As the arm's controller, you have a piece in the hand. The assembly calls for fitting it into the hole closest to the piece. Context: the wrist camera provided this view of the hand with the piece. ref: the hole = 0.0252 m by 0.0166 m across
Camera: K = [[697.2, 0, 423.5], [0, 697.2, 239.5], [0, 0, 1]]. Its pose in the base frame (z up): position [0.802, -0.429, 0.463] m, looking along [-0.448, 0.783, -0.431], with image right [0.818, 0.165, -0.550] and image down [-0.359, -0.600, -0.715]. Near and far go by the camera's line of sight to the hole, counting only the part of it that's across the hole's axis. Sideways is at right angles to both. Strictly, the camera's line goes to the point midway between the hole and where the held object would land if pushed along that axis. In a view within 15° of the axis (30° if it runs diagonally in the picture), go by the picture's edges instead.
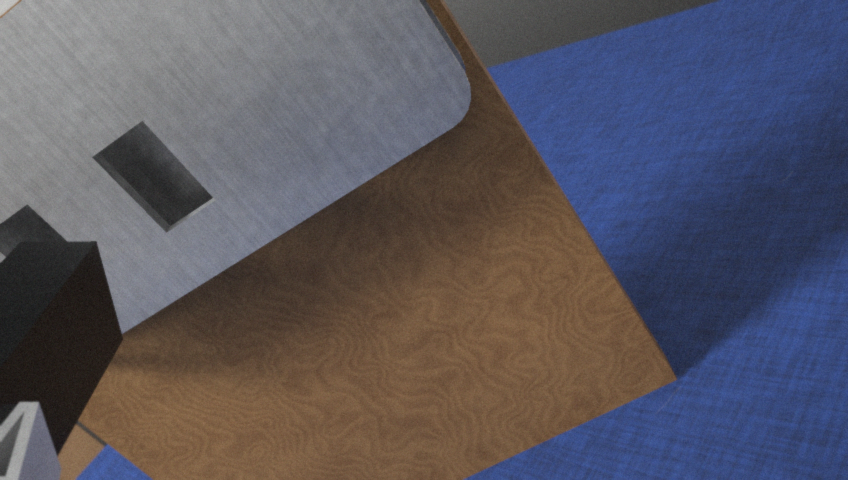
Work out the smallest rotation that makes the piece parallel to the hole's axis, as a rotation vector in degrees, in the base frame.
[0, 0, 0]
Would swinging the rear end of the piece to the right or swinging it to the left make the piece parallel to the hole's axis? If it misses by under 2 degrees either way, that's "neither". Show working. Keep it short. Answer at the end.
Tip at [75, 291]
20 mm back along its center line: [24, 360]
If it were straight, that would be at [24, 360]
The difference has a component of 0.0 px to the right
At about 6.62 px/mm, that's 0.0 / 6.62 = 0.0 mm
Its rear end leans asin(0.0 / 20) = 0° that way
=> neither
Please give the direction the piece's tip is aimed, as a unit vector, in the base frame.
[-0.22, 0.97, 0.00]
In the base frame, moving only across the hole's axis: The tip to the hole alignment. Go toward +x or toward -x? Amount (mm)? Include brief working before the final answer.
Move to the right ≈ -0.2 mm, along [0.27, 0.06, -0.96]
Move further from the camera ≈ -1.1 mm, along [-0.94, -0.22, -0.28]
x: -0.2 × 0.27 + -1.1 × -0.94 = 1.0 mm
=> +x, 1.0 mm
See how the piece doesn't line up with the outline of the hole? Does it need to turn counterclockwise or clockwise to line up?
counterclockwise
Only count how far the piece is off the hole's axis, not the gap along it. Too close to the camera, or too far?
Too far.
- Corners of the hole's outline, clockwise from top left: [91, 157], [142, 120], [215, 200], [166, 232]
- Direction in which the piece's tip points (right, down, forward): [-0.02, -0.50, 0.86]
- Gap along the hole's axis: 46.9 mm
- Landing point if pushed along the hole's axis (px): [153, 182]
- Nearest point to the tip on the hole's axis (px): [76, 286]
